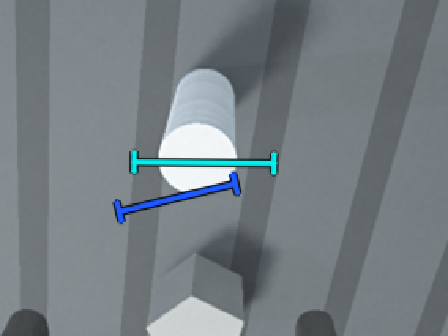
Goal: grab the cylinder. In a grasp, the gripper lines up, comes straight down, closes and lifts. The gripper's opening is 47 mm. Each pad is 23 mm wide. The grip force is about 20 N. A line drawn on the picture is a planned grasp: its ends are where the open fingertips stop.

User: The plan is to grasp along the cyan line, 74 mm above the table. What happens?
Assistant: The fingers miss it, and close on air.
